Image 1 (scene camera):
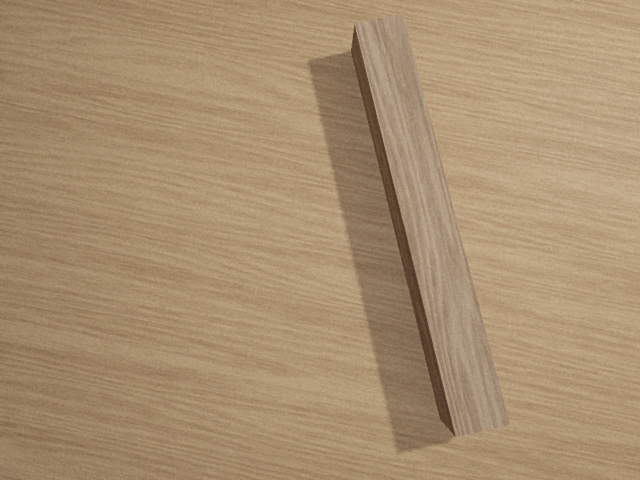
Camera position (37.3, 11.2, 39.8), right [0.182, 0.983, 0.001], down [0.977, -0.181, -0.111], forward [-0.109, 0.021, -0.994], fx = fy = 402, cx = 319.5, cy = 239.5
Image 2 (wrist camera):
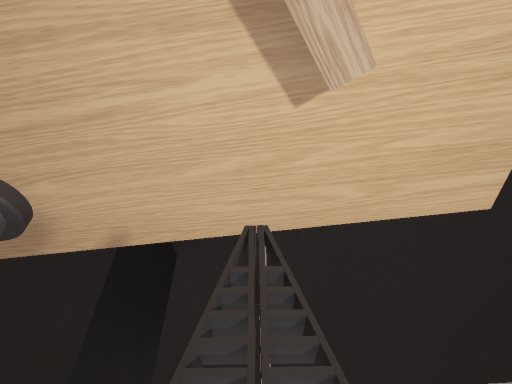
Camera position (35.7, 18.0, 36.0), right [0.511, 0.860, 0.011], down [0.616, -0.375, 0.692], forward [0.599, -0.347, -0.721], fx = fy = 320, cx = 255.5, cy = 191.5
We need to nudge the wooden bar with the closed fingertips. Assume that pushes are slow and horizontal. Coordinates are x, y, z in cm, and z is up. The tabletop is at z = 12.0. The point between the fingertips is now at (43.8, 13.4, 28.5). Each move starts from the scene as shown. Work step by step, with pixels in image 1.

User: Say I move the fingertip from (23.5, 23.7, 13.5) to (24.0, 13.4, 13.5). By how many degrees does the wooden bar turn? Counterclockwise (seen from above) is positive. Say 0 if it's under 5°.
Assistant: Center of mass: (421, 217)
Path: (461, 55) to (316, 88)
Looking along the push, its line passes 10.3 cm right of the center of mass.
Pushing on the right turns it counterclockwise.
Answer: 25

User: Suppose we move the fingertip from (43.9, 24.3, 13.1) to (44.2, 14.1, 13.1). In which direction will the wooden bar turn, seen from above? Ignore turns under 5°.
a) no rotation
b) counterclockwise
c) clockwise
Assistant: Center of mass: (421, 217)
Path: (536, 348) to (383, 382)
Looking along the push, its line passes 9.9 cm left of the center of mass.
Pushing on the left turns it clockwise.
Answer: c

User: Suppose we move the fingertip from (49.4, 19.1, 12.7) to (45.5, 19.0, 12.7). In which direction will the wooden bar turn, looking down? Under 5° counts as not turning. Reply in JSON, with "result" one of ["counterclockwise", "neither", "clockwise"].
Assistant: Center of mass: (421, 217)
Path: (475, 449) to (460, 388)
The line of the push goes through the center of mass.
That leaves almost no lever to turn it.
Answer: {"result": "neither"}
